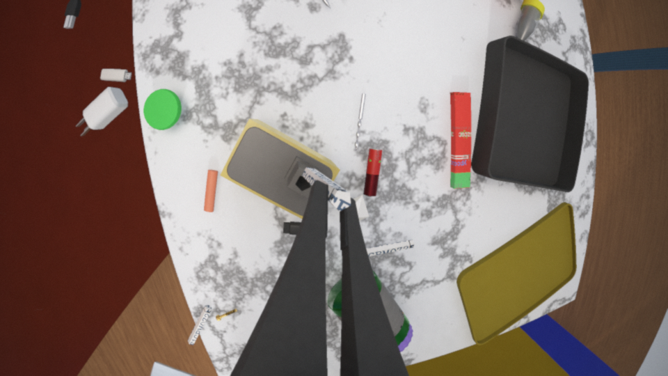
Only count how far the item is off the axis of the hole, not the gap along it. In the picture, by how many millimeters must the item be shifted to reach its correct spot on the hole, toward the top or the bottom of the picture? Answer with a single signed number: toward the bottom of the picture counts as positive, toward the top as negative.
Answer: +8.1 mm

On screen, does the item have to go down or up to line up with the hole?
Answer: Down

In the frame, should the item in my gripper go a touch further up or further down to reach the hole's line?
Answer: down

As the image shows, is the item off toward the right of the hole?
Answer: Yes

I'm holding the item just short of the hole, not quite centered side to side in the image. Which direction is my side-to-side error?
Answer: Rightward.

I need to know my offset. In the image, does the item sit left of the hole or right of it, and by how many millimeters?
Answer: Right of it, 3.7 mm

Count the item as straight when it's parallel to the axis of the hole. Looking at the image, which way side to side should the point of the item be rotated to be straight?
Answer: Right

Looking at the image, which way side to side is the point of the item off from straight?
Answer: Left

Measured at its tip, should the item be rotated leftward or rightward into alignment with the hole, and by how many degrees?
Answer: Rightward, 9°
